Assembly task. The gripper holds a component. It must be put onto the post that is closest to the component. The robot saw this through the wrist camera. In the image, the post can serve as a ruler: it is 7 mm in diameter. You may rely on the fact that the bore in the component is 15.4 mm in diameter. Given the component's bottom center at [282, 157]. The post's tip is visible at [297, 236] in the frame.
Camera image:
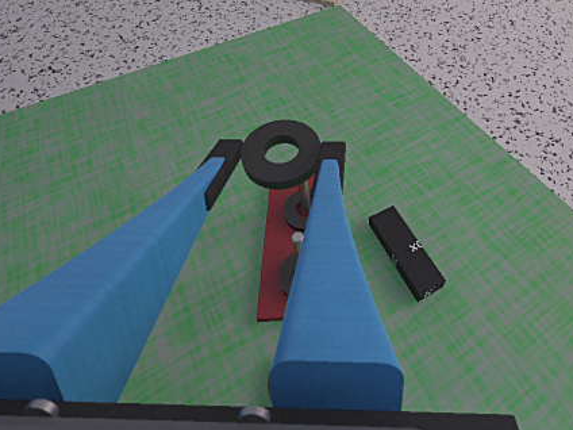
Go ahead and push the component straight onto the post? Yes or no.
Yes. It's lined up and straight, so slide it straight on.
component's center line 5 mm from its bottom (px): [281, 149]
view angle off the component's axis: 39.0°
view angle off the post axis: 27.9°
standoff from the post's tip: 73.5 mm
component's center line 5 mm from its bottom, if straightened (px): [281, 149]
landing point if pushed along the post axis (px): [298, 237]
